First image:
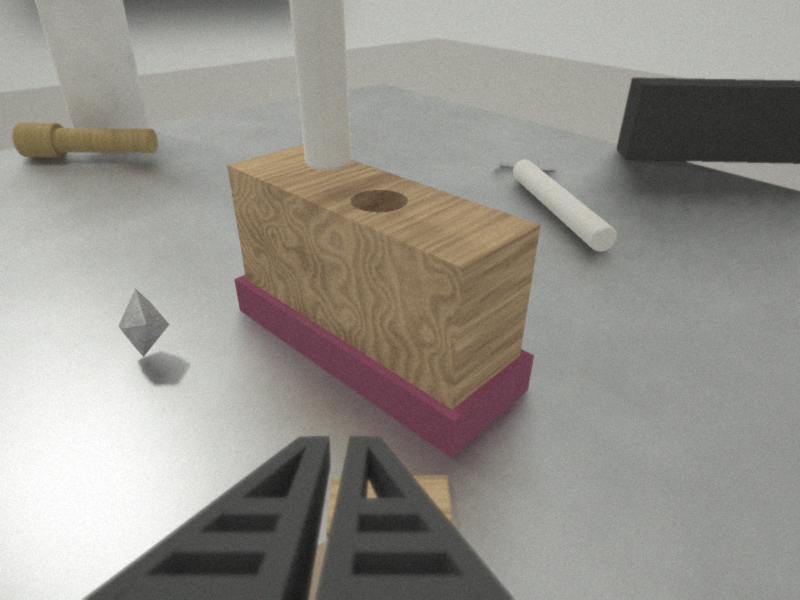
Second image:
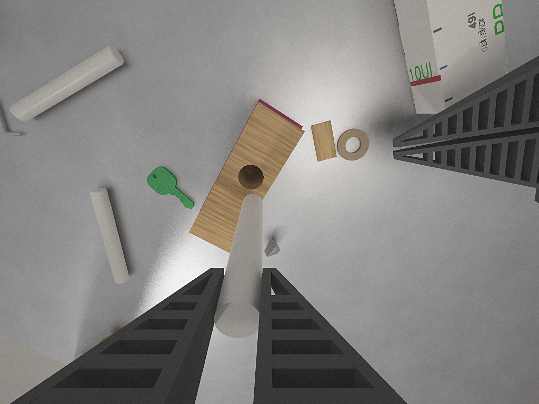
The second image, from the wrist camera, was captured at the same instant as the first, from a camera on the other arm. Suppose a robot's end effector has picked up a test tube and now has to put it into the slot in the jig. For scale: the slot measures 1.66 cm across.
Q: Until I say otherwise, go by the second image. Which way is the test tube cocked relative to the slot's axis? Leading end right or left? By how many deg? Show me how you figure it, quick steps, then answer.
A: Leading end at (252, 203)
50 mm back along its center line: (248, 240)
If it were straight, that would be at (245, 240)
The difference has a component of 2.3 px right
At about 2.26 px/mm, that's 2.3 / 2.26 = 1.0 mm
Its tail end leans asin(1.0 / 50) = 1° that way, so its leading end points left
Final answer: left, 1 degree

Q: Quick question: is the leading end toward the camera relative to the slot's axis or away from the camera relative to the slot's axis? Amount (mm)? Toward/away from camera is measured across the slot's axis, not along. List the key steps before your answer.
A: The second image: leading end at (252, 203), slot at (250, 177)
The first image: leading end at (328, 162), slot at (379, 200)
Let g be the gap along the axis, d the offset away from the second image's camera, and s the offset to the right in the second image
s ≈ 5.1 mm
In the second image it looks 15.1 mm out along the axis: 0.25 g + 0.97 d - 0.06 s = 15.1
In the first image it looks 10.5 mm out along the axis: 0.92 g + 0.19 d - 0.33 s = 10.5
Solving: g = 10.5 mm, d = 13.2 mm
Final answer: away, 13.2 mm

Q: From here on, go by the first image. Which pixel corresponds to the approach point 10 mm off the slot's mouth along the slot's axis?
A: (378, 166)

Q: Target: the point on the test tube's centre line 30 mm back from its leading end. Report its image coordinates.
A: (320, 46)

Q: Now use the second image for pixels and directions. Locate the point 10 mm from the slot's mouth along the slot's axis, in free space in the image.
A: (249, 181)

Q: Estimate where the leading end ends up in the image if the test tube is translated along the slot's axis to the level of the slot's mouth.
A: (253, 197)

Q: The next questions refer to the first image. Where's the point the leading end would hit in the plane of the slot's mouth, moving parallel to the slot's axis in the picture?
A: (330, 198)

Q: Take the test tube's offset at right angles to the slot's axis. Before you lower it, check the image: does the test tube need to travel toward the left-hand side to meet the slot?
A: No

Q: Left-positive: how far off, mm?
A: 13.9 mm
